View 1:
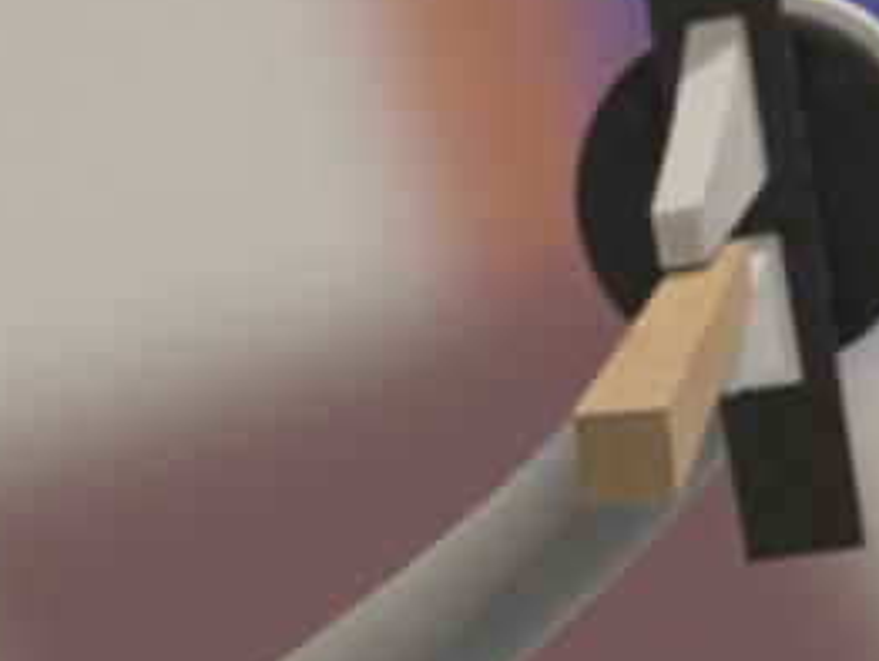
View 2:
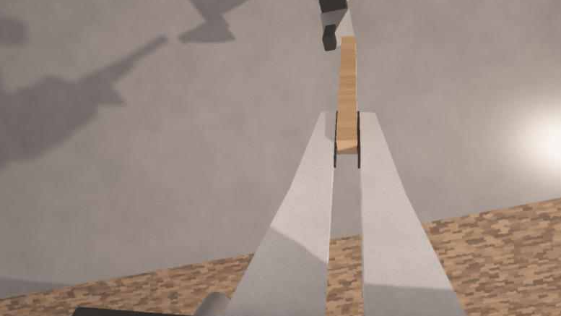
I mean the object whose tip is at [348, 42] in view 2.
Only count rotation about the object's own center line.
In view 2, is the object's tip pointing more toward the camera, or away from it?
Away

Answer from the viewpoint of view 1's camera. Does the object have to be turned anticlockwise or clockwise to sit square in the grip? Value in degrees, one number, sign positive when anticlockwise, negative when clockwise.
4.3

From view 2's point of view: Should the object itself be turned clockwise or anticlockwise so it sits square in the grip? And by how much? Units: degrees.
4.3° clockwise
